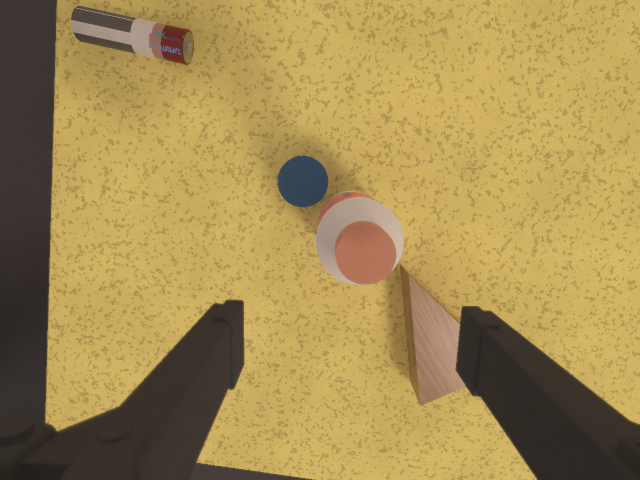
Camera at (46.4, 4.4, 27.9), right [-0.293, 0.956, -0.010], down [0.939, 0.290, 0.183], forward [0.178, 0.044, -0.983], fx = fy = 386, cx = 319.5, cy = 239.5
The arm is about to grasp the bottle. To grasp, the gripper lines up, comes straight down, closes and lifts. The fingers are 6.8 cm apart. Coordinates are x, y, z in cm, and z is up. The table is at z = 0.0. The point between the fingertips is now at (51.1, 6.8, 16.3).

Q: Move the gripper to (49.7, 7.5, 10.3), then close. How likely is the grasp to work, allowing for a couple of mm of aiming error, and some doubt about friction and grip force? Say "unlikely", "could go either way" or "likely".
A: could go either way

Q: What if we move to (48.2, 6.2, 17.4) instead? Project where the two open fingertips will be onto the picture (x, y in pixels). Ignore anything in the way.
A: (245, 247) and (492, 254)

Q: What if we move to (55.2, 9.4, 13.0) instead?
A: (294, 403) and (454, 408)

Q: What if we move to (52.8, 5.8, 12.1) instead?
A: (232, 320) and (389, 325)
